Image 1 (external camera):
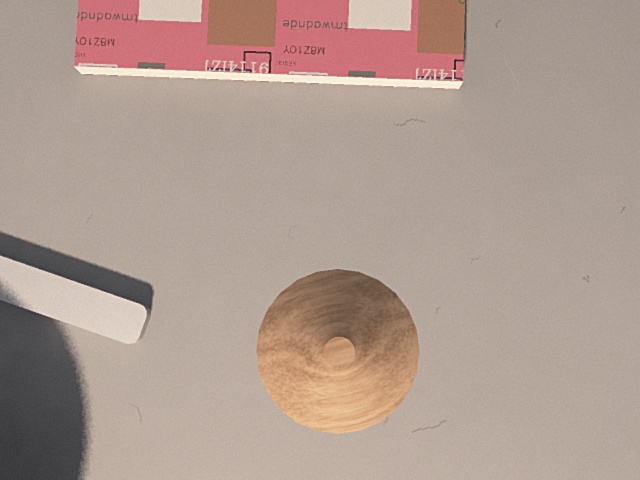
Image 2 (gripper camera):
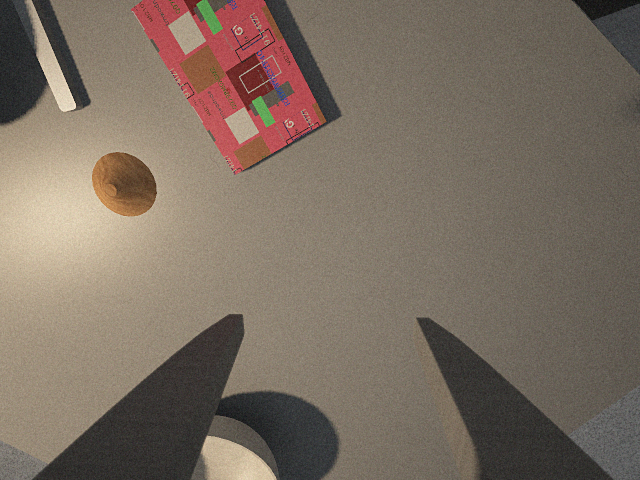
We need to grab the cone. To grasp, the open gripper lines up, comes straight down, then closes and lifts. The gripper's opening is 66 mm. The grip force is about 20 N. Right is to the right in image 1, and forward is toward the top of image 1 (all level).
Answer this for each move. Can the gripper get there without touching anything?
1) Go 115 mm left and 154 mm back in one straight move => Yes.
